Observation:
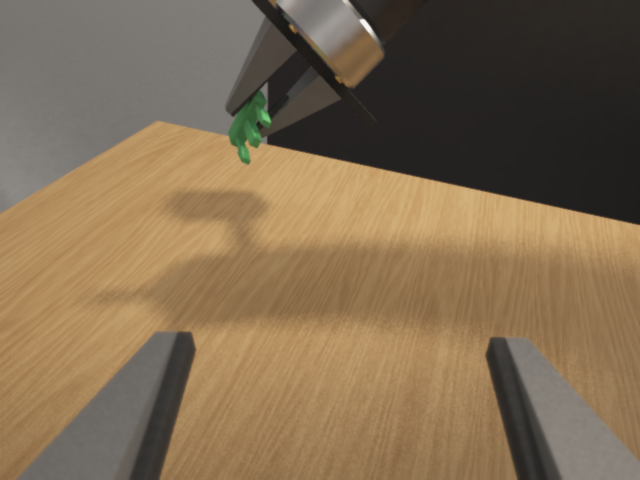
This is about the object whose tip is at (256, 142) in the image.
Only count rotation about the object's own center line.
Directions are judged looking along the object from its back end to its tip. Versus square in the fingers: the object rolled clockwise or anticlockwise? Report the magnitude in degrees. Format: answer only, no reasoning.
Clockwise, 16°

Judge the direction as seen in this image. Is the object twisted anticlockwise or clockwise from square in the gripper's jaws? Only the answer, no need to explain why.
Anticlockwise

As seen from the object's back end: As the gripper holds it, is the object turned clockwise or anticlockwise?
Clockwise
